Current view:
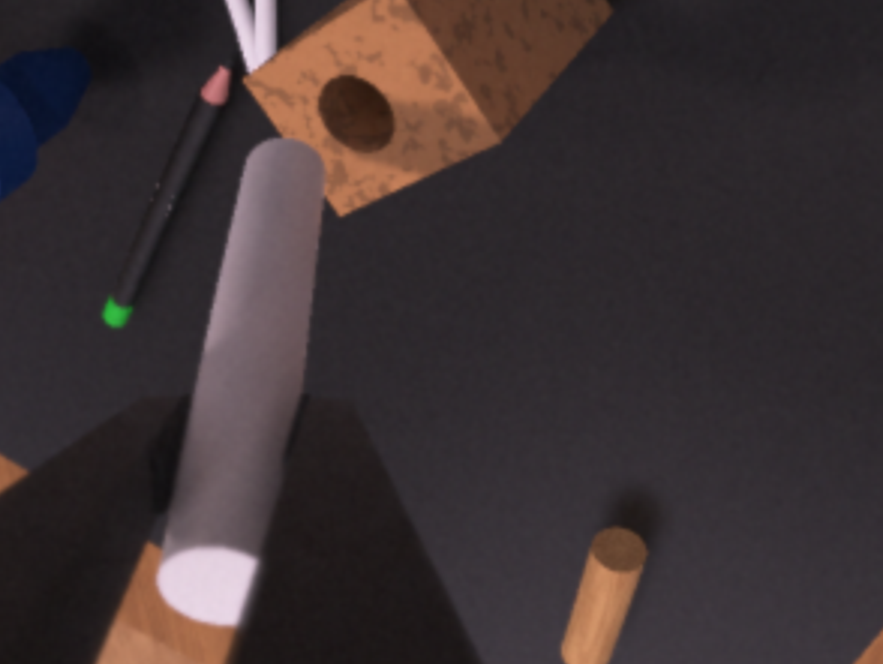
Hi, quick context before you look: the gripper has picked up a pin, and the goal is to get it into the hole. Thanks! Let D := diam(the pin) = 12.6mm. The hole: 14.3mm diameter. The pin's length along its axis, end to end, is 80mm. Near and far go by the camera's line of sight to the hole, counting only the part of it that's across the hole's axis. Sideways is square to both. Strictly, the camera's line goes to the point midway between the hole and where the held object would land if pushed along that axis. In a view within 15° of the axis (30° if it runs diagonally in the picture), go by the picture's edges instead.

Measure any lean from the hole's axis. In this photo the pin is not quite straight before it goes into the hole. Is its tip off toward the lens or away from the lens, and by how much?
Away from the lens, 20°
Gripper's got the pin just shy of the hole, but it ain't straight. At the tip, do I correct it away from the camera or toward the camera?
Toward
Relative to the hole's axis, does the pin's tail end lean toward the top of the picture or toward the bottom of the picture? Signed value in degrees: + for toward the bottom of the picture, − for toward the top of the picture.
+19
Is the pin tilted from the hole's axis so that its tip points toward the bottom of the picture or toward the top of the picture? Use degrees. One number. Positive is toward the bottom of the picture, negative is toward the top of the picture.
-19
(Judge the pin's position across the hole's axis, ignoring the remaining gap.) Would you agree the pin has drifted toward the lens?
No
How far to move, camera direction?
3.4 mm toward the camera.
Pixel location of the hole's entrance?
(356, 114)
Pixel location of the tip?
(285, 173)
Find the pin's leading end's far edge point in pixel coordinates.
(262, 200)
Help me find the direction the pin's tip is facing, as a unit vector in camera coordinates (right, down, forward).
[0.00, -0.64, 0.77]
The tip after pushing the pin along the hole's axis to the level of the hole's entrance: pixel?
(341, 121)
